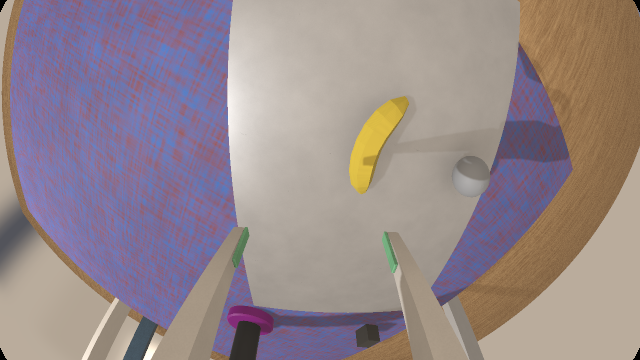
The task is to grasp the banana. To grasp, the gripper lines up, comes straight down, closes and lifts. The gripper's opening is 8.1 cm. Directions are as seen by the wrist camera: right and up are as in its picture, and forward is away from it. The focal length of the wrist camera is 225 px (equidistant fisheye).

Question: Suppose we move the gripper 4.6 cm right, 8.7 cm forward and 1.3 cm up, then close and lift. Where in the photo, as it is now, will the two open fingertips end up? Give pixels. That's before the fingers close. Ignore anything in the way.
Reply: (323, 198) and (403, 200)

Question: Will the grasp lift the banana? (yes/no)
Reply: no

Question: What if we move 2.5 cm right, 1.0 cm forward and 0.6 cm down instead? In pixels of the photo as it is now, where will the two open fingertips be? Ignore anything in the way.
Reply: (291, 238) and (412, 238)

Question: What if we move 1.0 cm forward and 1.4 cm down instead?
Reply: (254, 248) and (377, 252)

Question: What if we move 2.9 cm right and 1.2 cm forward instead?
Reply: (298, 228) and (417, 229)

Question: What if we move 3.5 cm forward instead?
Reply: (262, 221) and (370, 224)

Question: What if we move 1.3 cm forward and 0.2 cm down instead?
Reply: (255, 230) and (377, 234)

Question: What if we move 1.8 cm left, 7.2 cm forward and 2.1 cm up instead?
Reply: (253, 190) and (341, 194)
